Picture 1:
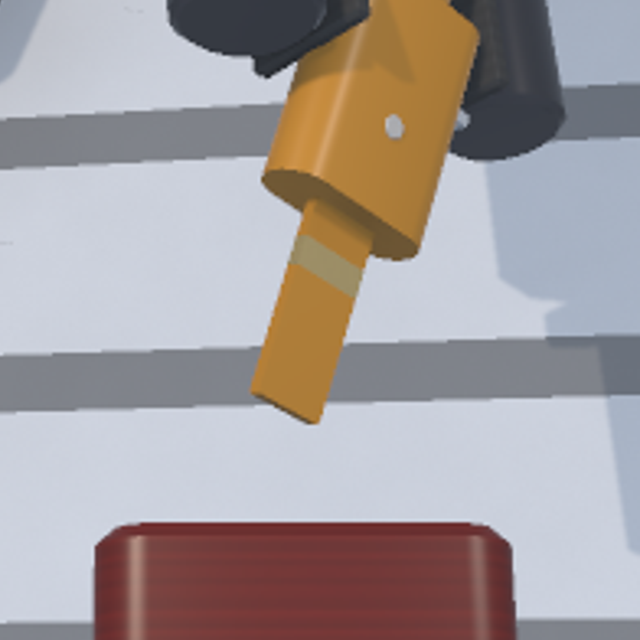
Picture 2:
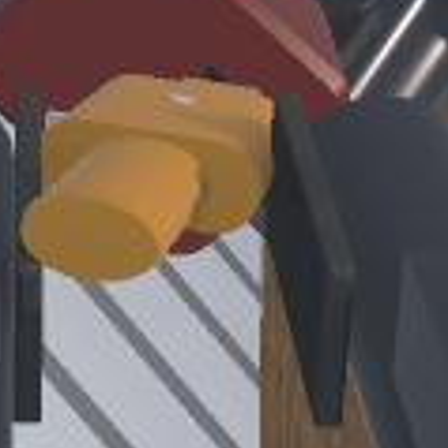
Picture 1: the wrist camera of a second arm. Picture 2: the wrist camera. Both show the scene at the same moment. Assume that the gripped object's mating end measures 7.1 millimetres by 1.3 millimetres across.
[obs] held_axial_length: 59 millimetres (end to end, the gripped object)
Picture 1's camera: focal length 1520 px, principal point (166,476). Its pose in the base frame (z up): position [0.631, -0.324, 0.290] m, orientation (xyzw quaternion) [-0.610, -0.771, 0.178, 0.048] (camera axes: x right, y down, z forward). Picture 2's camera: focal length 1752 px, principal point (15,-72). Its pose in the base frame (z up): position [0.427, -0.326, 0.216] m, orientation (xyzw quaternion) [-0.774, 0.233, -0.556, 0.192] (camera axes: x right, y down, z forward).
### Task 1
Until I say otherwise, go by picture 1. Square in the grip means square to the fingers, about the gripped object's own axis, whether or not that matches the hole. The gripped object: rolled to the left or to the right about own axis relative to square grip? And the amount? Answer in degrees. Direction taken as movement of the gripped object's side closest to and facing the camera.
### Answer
6° left
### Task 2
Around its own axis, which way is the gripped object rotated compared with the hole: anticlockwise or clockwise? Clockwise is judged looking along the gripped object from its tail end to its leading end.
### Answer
anticlockwise
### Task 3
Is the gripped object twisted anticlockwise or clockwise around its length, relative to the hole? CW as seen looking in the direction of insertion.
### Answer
anticlockwise
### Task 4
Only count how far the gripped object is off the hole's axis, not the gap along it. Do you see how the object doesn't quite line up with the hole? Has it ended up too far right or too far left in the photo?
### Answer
It's ended up too far right.
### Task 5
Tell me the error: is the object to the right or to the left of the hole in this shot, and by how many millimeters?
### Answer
To the right, 4.9 millimeters
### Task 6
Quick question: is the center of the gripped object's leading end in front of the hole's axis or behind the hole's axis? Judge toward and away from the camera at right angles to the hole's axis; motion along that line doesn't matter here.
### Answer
in front
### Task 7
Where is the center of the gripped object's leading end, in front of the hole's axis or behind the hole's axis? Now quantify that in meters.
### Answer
0.0023 m in front
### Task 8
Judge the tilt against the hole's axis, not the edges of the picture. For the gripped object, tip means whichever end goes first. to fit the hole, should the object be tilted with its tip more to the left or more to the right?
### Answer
right
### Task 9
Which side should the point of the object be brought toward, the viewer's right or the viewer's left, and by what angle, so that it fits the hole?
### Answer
The viewer's right, 17°
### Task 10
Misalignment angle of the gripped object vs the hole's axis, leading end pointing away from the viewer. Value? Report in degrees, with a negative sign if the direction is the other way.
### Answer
1
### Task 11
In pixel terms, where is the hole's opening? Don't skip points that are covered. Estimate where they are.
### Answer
(227,543)
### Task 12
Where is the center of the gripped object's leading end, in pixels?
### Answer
(284,409)
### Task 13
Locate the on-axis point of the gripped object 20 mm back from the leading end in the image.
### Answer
(347,196)
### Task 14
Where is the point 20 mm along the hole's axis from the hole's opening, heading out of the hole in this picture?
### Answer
(225,318)
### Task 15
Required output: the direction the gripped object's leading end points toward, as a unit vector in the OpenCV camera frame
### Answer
[-0.29, 0.93, -0.22]
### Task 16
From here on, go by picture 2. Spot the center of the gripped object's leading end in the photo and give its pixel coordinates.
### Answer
(221,89)
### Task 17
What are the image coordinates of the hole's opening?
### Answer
(231,95)
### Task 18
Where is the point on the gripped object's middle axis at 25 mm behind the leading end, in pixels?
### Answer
(177,138)
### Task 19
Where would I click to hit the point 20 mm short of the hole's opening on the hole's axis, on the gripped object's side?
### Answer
(243,180)
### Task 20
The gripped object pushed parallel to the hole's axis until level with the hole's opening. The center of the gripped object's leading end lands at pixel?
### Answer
(216,47)
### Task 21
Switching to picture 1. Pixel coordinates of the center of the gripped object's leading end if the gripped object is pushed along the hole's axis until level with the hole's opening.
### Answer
(286,536)
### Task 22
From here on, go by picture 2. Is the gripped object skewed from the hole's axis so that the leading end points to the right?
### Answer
yes
